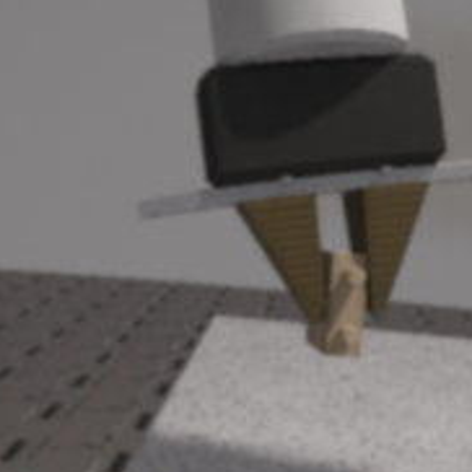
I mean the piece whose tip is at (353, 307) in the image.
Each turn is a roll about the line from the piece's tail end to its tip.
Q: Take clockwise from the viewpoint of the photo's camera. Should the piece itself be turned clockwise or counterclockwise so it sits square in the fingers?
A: Counterclockwise

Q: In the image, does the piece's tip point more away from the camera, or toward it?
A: Toward

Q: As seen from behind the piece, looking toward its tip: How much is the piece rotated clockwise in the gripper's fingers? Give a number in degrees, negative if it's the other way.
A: -12
